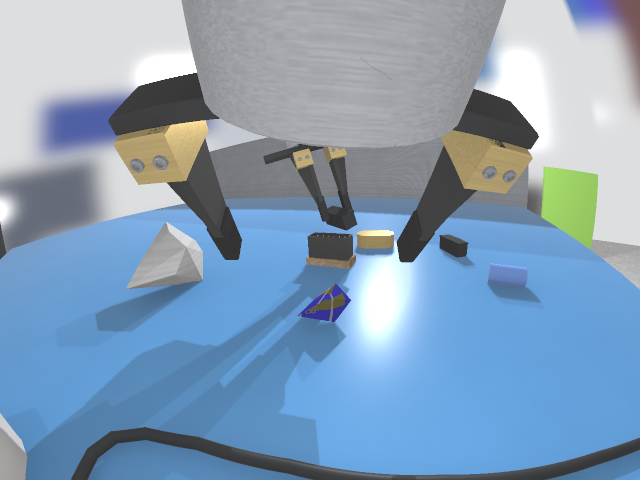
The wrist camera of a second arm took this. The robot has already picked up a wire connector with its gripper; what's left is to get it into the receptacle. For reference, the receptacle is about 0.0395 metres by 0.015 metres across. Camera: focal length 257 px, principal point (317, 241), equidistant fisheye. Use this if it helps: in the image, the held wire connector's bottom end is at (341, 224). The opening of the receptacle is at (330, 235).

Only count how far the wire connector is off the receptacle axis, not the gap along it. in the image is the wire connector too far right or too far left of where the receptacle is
too far right
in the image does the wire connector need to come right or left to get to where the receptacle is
left
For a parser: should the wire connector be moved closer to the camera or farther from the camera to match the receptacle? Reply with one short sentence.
It should be moved closer to the camera.
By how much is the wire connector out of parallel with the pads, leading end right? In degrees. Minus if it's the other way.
5
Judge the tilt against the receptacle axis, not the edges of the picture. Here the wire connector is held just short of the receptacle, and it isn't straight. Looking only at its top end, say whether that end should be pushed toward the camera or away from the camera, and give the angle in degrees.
Away from the camera, 11°
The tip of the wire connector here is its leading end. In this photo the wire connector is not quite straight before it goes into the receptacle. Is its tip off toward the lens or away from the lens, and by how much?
Away from the lens, 11°
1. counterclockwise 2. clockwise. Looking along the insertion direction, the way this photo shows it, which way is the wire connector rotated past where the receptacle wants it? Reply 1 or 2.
2
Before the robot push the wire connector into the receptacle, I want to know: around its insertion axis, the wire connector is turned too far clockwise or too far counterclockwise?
Too far clockwise
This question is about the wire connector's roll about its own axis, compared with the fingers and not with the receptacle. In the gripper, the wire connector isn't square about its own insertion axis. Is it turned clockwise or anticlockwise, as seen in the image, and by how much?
anticlockwise, 16°
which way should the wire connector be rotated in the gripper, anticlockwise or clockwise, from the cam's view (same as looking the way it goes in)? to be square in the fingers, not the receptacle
clockwise
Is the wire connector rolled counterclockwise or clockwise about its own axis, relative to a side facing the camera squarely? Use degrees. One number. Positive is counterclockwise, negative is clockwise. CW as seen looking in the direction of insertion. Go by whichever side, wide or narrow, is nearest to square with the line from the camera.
28
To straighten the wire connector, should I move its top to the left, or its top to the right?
Top to the right
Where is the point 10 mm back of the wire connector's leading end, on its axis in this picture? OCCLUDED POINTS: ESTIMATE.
(338, 216)
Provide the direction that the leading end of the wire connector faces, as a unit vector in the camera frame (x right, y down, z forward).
[0.33, 0.85, 0.40]
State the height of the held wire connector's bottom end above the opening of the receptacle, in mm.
7.8
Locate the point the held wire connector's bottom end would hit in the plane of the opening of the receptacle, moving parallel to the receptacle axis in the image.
(341, 231)
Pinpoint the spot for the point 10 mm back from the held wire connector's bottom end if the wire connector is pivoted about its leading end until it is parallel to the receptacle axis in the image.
(341, 215)
